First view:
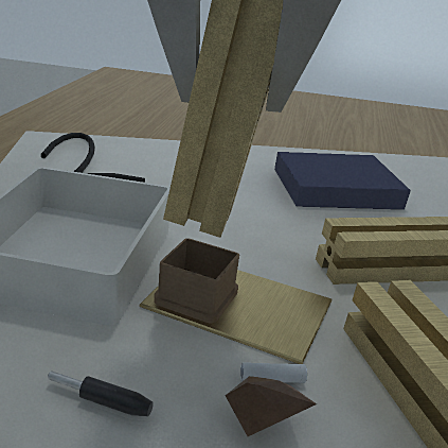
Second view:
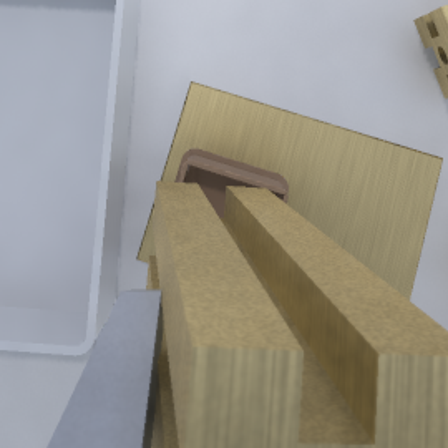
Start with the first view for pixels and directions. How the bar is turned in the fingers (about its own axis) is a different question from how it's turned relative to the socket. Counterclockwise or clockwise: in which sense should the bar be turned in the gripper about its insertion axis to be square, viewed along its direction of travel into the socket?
Counterclockwise
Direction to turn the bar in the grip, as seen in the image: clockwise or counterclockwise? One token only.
counterclockwise
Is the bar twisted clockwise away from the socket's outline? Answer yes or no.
No
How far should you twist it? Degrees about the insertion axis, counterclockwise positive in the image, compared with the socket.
-12.1
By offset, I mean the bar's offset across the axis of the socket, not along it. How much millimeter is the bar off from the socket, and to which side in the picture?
3.4 mm to the left
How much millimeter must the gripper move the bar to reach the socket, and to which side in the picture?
3.4 mm to the right
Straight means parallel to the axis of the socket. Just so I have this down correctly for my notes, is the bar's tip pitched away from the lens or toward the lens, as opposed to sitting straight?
Away
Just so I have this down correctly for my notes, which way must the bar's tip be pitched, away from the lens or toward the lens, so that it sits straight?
Toward
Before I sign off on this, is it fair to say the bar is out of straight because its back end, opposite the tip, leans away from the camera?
No
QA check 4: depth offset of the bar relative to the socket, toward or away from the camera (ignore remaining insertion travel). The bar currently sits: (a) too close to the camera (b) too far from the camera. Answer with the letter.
b
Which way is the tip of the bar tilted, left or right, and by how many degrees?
Left, 8.4 degrees
